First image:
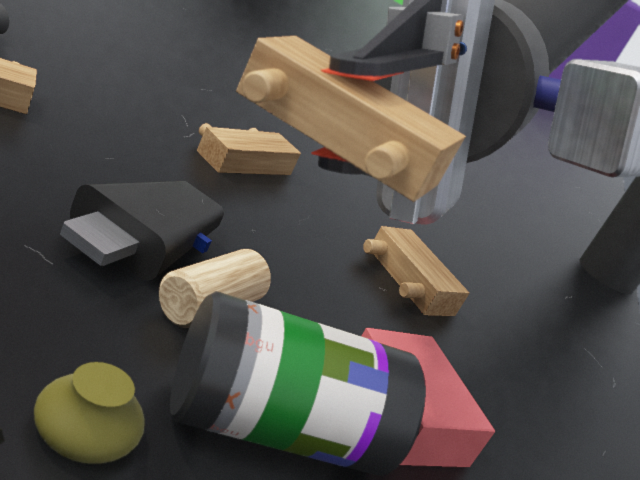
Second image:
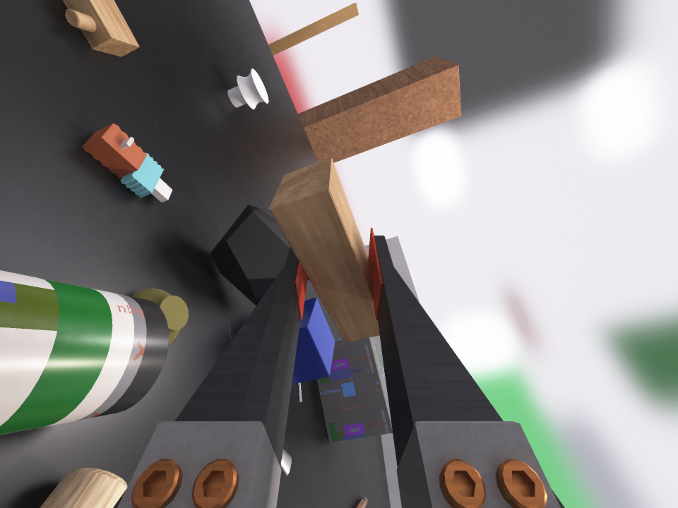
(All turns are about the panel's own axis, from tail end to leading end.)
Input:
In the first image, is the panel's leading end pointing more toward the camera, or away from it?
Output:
toward
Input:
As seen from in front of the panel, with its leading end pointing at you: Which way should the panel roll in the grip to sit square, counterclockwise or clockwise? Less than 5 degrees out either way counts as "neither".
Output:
counterclockwise
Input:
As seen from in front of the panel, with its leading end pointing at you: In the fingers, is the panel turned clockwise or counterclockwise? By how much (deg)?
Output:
20 degrees clockwise
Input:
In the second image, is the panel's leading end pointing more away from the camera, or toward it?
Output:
away
